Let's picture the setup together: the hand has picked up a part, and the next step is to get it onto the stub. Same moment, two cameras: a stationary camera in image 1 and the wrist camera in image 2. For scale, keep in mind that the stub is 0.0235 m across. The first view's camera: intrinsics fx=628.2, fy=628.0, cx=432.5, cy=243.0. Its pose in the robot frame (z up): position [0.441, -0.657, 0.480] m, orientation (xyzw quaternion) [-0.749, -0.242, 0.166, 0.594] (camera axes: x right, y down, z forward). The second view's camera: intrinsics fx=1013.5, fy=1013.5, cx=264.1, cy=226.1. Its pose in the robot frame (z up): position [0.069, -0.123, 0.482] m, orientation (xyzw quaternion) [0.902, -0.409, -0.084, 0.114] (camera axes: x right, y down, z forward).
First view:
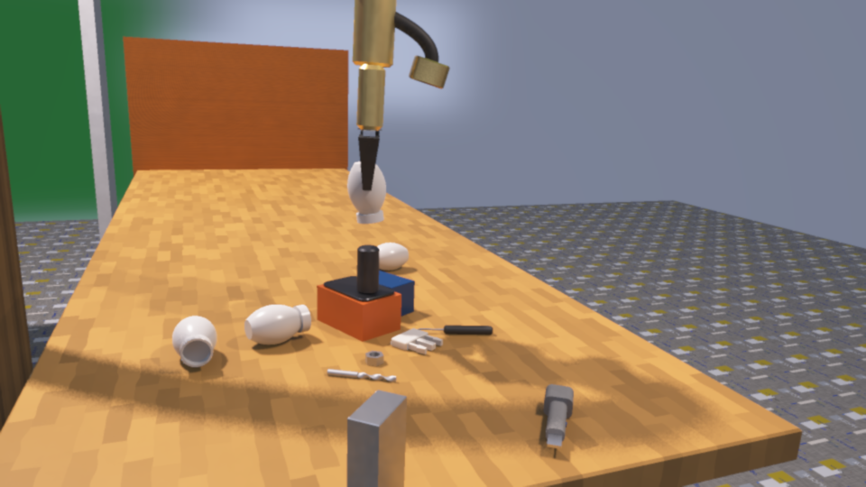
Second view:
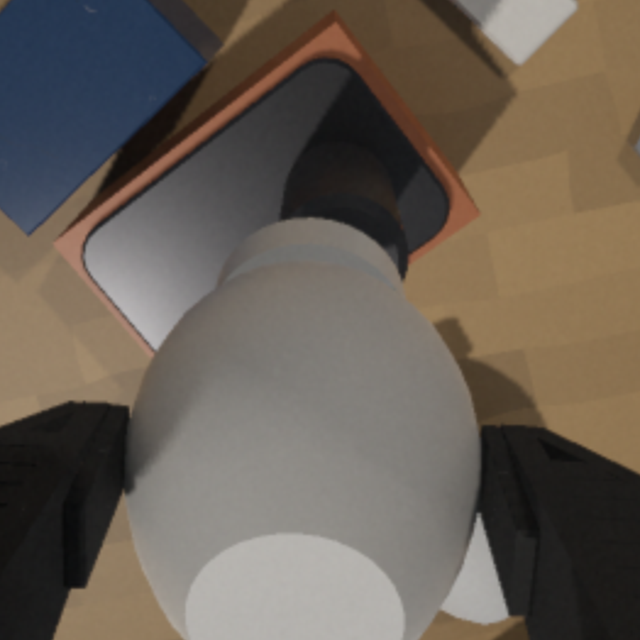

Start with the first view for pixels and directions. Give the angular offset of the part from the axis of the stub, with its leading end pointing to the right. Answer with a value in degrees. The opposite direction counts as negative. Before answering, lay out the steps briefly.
Leading end at (370, 220)
30 mm back along its center line: (367, 192)
If it were straight, that would be at (371, 192)
The difference has a component of 3.6 px to the left
At about 0.97 px/mm, that's 3.6 / 0.97 = 3.7 mm
Its back end leans asin(3.7 / 30) = 7° that way, so its leading end points to the right
Answer: 7
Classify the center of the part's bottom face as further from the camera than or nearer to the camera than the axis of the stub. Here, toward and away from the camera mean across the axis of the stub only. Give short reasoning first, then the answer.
The first view: leading end at (370, 220), stub at (368, 247)
The second view: leading end at (309, 305), stub at (341, 261)
Let g be the gap along the axis, d the offset away from the first view's camera, and s the offset to the right in the first view
s ≈ 1.9 mm
In the first view it looks 27.6 mm out along the axis: 0.97 g + 0.25 d = 27.6
In the second view it looks -5.0 mm across the axis (right is positive): -1.0 d + 0.09 s = -5.0
Solving: g = 27.1 mm, d = 5.2 mm
Answer: Further
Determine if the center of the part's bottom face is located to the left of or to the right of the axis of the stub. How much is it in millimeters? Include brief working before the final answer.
Leading end at (370, 220), stub at (368, 247)
Gap along the axis ≈ 27.1 mm
Pushed straight on, it lands at (370, 246)
Its miss has a component of 1.8 px to the right
Scale that way ≈ 0.95 px/mm
Offset = 1.8 / 0.95 = 1.9 mm
Answer: 1.9 mm right
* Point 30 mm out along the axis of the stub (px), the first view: (368, 219)
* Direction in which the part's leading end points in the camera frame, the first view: [0.08, 0.96, 0.25]
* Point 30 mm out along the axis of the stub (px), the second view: (344, 326)
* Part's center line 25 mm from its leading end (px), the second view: (304, 398)
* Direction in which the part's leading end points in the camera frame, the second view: [0.06, -0.39, 0.92]
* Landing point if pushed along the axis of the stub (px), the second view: (311, 250)
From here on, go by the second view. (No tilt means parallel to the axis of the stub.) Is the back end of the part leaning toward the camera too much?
No
